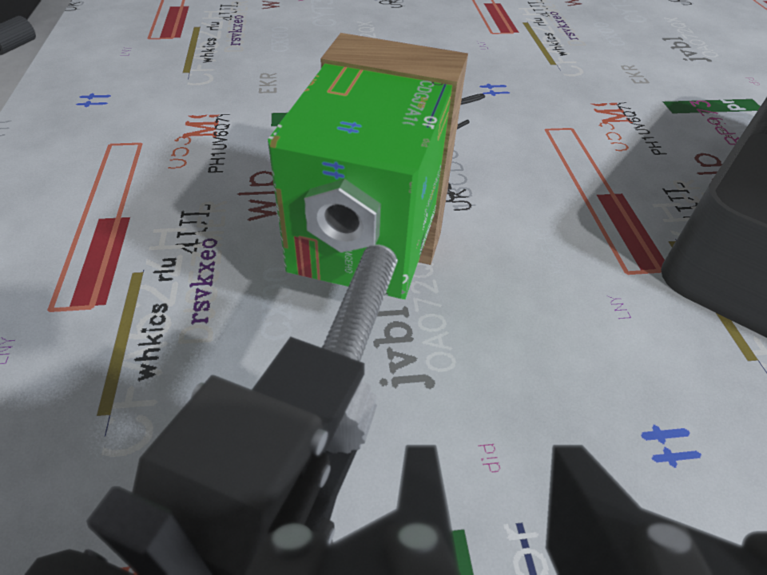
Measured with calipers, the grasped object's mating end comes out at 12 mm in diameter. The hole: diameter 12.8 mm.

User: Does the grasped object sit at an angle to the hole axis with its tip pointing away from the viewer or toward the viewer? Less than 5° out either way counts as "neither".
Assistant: neither
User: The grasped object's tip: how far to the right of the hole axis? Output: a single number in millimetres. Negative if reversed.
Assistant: 17
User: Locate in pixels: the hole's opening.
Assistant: [340, 222]
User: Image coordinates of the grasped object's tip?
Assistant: [380, 256]
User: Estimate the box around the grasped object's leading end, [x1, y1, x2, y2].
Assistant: [364, 244, 396, 269]
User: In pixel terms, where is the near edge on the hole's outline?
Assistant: [344, 210]
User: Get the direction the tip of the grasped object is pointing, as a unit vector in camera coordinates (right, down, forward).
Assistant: [0.27, -0.71, 0.65]
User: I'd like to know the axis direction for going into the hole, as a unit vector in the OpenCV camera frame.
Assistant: [0.27, -0.71, 0.65]
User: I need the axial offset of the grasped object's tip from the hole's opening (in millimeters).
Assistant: 7
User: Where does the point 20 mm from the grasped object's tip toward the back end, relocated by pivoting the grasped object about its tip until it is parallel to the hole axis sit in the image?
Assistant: [363, 299]
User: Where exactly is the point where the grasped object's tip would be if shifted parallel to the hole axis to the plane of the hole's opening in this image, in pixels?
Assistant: [386, 242]
